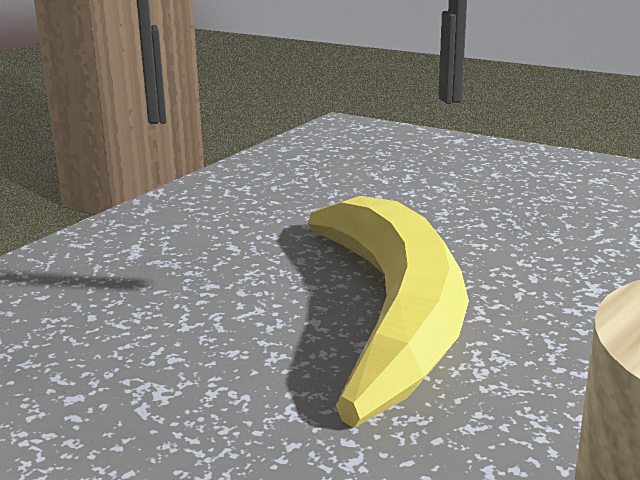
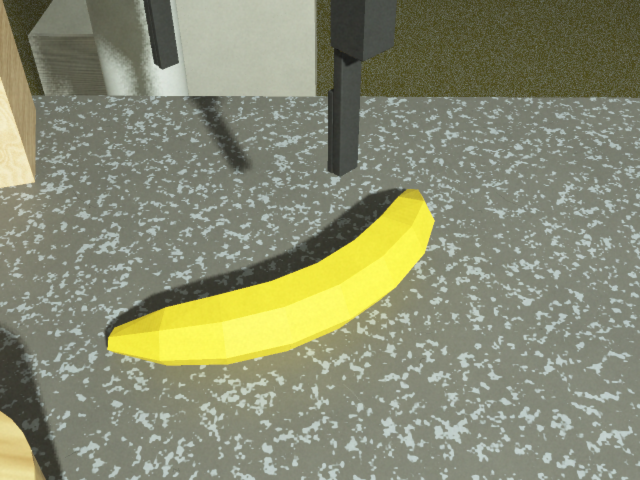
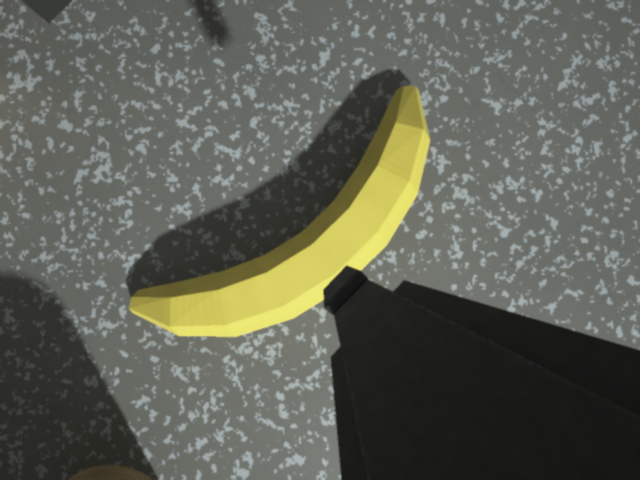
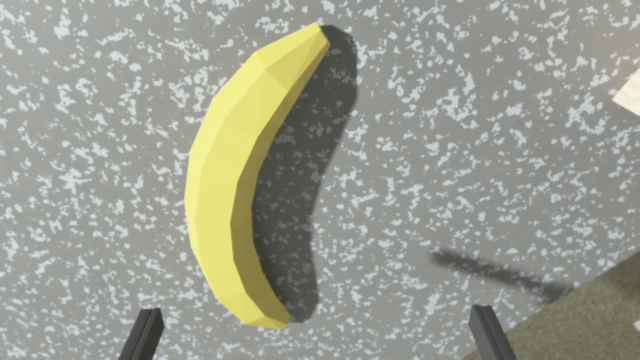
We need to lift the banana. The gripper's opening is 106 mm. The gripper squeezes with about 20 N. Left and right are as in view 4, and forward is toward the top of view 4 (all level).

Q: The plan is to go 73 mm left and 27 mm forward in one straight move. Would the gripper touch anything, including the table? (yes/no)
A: no
